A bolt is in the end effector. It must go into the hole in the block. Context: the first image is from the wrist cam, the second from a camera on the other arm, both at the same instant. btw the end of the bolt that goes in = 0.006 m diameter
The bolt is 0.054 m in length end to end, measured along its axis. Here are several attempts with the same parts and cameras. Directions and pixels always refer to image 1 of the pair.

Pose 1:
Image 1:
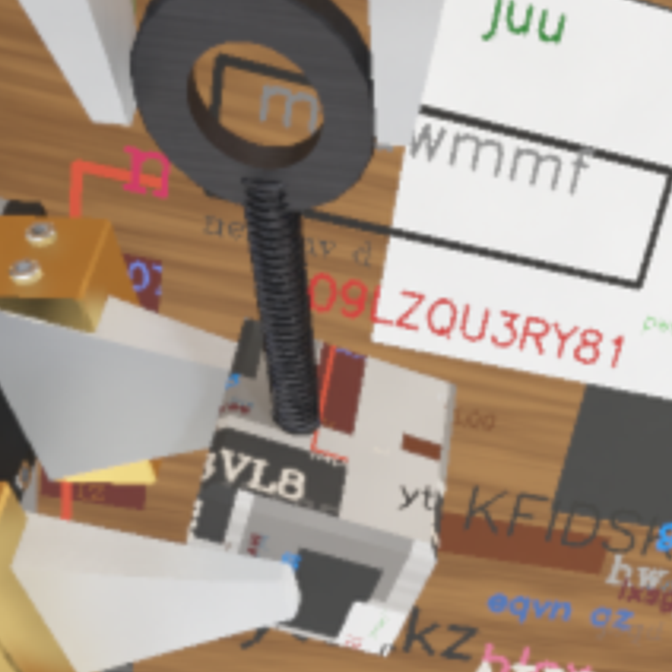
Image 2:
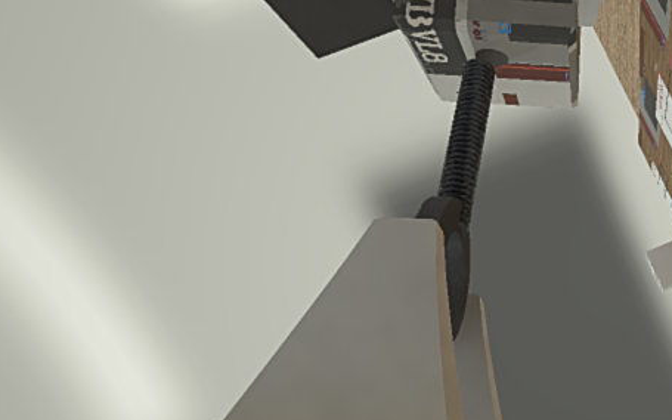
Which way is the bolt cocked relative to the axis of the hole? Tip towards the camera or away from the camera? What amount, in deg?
2.3° away
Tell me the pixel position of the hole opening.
[296, 417]

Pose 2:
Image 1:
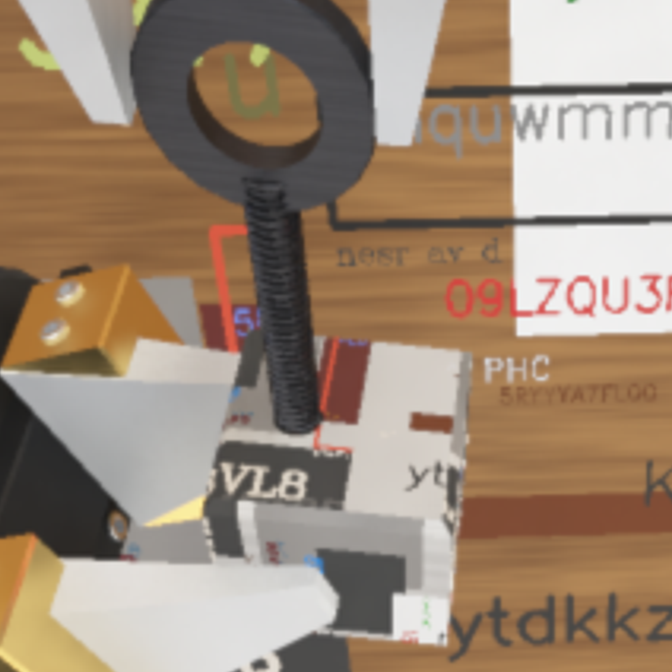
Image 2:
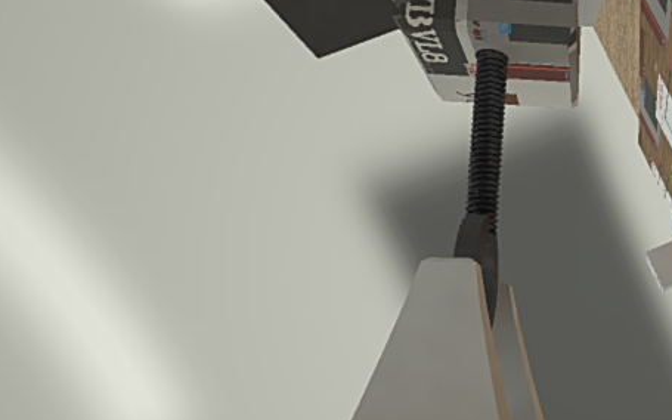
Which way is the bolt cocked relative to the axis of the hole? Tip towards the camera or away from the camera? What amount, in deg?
0.0°
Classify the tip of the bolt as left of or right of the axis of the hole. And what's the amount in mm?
0 mm
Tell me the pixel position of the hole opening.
[297, 417]

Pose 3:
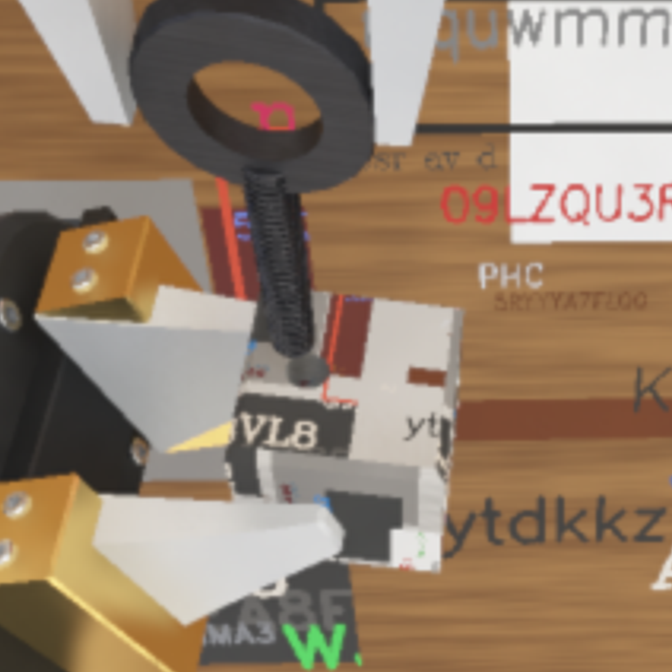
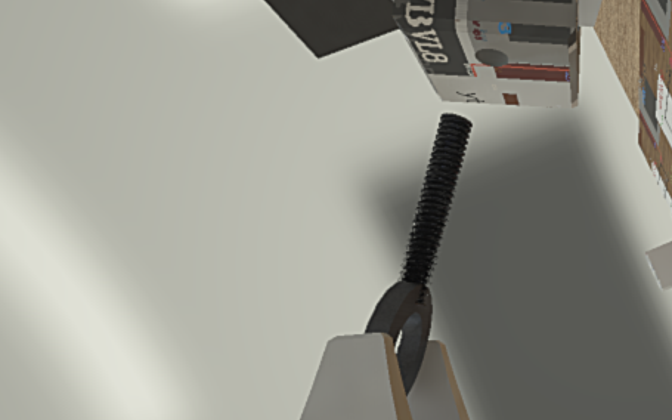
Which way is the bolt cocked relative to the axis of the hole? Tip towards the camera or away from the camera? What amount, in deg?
10.4° away
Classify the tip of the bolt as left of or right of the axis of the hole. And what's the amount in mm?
1 mm left
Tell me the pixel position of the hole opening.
[307, 370]

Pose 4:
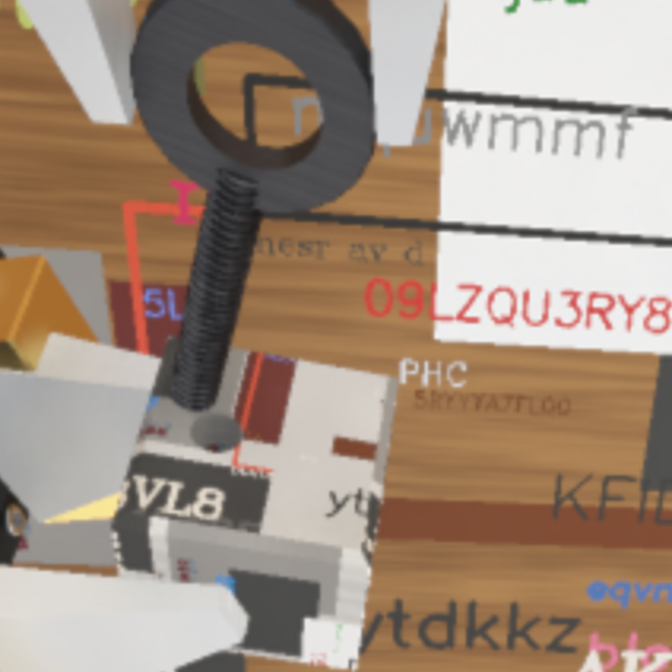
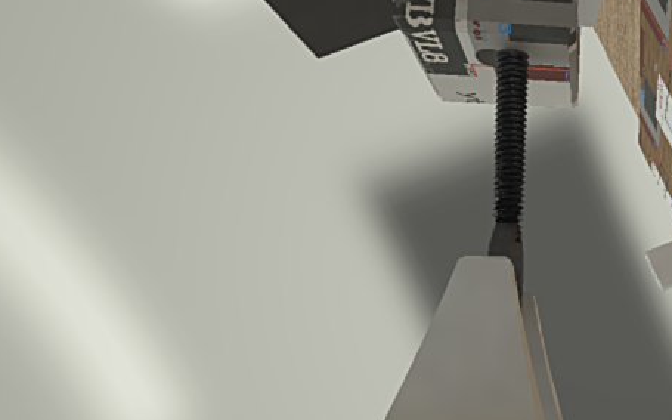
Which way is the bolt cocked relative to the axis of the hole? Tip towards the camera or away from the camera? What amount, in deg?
2.6° away
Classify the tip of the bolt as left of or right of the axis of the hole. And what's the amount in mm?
3 mm left
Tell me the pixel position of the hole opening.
[216, 433]
